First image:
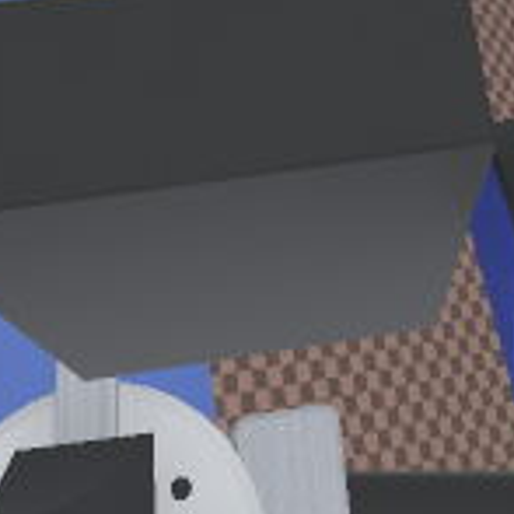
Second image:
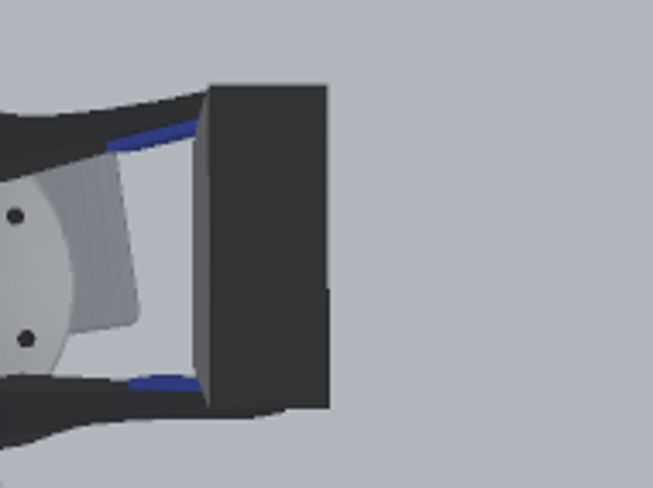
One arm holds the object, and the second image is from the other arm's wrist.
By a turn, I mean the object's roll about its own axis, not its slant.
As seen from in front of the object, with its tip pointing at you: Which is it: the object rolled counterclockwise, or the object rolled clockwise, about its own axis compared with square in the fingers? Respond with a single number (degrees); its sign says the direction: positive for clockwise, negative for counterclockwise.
+5
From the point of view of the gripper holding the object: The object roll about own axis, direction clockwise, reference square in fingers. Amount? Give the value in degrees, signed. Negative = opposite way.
-5
